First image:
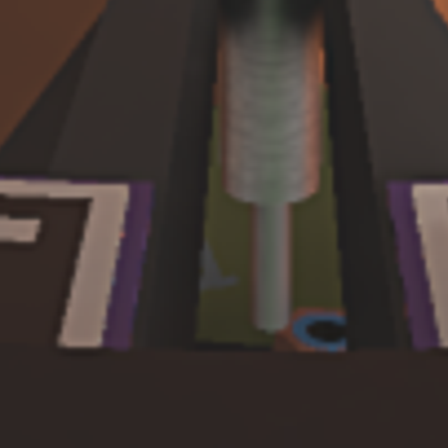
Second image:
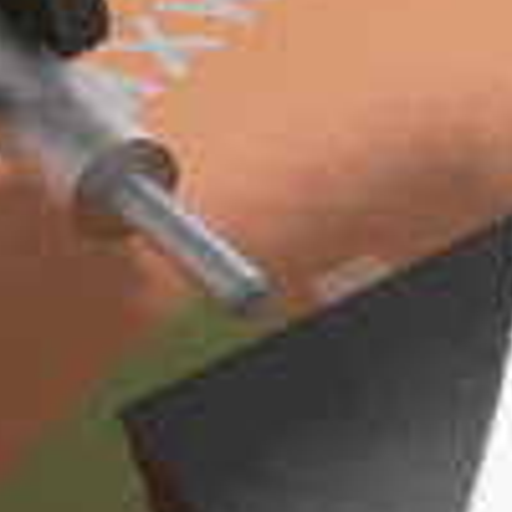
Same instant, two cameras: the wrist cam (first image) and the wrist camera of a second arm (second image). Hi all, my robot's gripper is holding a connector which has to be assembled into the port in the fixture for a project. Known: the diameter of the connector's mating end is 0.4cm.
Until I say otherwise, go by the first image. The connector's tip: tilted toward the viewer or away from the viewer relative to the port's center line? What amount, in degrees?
Away, 1 degree
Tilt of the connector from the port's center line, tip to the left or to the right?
Right
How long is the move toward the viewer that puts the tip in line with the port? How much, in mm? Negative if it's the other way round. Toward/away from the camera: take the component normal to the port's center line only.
-3.6
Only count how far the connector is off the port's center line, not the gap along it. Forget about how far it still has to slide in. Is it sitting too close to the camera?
Yes
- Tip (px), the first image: (270, 324)
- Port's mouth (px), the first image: (327, 331)
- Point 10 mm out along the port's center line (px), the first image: (338, 255)
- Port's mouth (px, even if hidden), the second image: (347, 310)
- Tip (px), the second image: (254, 301)
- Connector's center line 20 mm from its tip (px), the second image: (112, 179)
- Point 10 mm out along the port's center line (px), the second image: (284, 243)
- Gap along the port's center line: 2.5 mm
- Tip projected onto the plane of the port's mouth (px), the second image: (270, 319)
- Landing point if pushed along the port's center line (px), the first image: (268, 343)
